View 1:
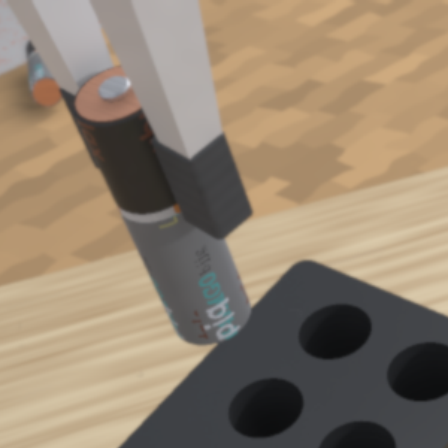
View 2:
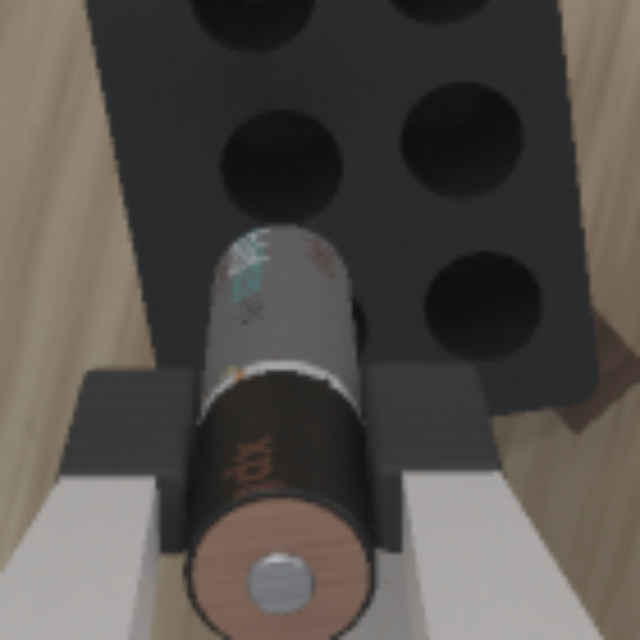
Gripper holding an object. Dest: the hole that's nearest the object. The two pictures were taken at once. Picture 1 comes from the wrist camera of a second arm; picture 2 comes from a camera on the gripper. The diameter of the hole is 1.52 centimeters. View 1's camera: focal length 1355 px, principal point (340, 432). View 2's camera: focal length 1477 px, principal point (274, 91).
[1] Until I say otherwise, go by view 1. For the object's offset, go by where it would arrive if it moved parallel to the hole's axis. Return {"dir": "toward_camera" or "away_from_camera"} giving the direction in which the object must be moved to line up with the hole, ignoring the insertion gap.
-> {"dir": "away_from_camera"}
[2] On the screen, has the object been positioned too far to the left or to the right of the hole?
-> It has been positioned too far to the left.
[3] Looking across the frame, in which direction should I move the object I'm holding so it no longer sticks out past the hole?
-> To the right.
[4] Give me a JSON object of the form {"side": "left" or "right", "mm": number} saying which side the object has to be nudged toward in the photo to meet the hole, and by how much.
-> {"side": "right", "mm": 3.2}
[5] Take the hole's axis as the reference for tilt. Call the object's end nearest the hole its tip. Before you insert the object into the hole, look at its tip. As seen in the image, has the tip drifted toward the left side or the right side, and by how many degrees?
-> The right side, 2 degrees
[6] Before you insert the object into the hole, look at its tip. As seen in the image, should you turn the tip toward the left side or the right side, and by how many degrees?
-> The left side, 2 degrees
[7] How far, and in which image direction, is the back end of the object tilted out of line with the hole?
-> 2° to the left
